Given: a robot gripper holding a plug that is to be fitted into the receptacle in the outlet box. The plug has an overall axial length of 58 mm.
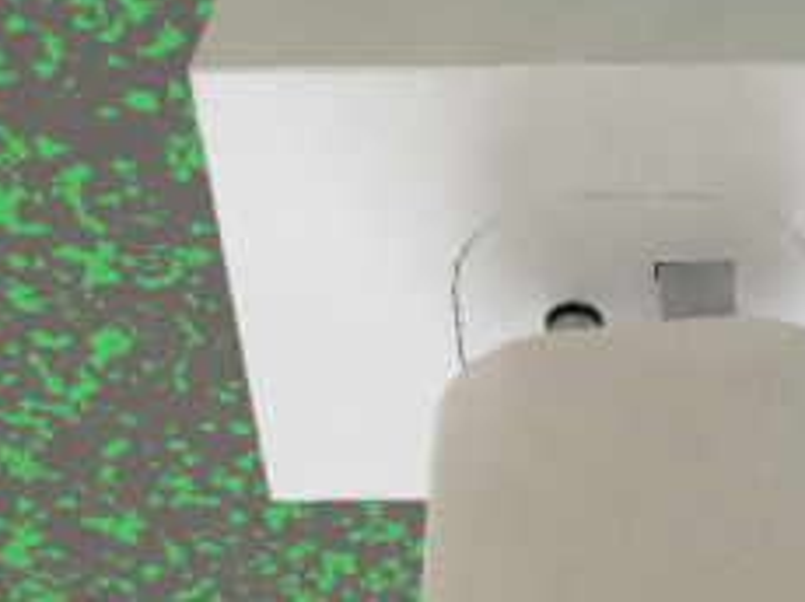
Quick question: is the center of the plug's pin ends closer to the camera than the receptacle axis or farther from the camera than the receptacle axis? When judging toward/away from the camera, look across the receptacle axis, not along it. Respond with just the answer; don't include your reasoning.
closer
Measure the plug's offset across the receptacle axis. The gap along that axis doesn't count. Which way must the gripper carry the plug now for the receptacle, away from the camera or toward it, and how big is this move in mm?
Away from the camera, 1.0 mm.
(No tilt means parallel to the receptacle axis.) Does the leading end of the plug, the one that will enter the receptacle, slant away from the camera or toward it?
away
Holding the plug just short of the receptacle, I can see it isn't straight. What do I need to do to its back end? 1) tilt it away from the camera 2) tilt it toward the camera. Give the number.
1
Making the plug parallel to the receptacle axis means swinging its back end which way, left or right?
left
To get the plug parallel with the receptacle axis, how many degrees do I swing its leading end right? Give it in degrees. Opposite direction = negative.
+5
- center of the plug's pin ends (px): (638, 325)
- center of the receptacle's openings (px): (638, 322)
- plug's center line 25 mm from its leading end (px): (657, 558)
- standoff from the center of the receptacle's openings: 1.3 mm
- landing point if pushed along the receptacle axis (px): (639, 314)
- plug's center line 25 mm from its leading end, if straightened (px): (628, 574)
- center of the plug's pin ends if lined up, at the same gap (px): (638, 333)
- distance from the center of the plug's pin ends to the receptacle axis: 1.0 mm
